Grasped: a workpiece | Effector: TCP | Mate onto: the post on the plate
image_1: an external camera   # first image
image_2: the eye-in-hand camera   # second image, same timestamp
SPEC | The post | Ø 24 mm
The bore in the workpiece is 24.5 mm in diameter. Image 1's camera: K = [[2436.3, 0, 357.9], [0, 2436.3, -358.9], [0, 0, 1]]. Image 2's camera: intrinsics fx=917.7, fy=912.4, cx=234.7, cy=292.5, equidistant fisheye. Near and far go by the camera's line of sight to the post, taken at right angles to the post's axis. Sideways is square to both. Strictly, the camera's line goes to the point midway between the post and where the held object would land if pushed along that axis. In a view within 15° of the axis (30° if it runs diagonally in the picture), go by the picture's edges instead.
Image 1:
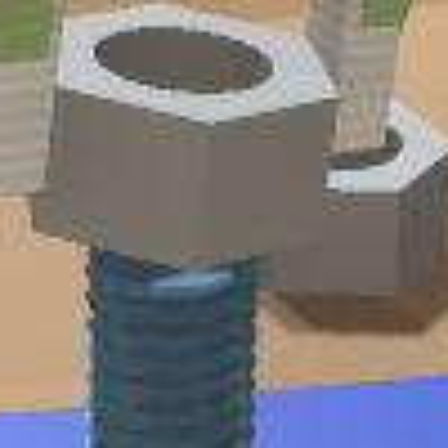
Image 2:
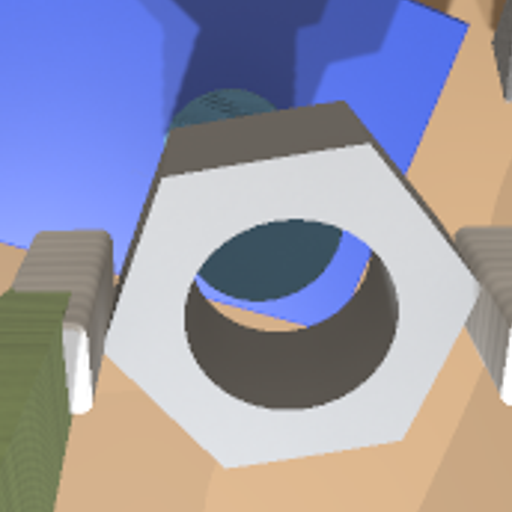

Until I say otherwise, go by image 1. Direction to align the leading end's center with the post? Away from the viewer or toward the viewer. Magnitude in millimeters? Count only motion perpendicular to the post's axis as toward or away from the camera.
0 mm
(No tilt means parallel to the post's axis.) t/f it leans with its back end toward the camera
false
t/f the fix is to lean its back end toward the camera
true
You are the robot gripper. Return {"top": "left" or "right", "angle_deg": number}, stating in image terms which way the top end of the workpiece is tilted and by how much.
{"top": "right", "angle_deg": 5.7}
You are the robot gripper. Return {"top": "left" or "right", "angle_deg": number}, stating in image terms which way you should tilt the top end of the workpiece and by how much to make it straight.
{"top": "left", "angle_deg": 5.7}
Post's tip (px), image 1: (172, 248)
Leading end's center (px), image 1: (166, 201)
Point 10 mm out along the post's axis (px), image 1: (174, 181)
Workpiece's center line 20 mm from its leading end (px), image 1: (183, 61)
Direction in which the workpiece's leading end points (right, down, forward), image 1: [-0.13, 0.98, 0.17]
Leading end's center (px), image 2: (280, 250)
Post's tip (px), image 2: (264, 230)
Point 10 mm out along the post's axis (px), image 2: (277, 257)
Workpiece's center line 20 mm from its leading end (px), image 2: (292, 318)
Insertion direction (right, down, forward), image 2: [-0.13, -0.43, 0.90]
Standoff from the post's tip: 7 mm
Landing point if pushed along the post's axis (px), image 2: (271, 231)
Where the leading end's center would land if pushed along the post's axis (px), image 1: (165, 249)
